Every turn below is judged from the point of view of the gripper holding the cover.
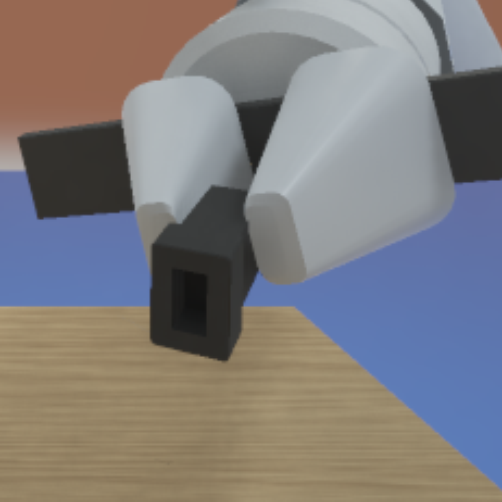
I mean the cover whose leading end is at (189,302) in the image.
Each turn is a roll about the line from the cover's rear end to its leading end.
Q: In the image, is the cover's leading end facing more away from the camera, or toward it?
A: Toward
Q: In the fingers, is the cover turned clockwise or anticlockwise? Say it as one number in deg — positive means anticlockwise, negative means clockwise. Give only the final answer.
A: +14.8
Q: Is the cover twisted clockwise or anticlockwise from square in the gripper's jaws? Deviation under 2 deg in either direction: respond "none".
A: Anticlockwise
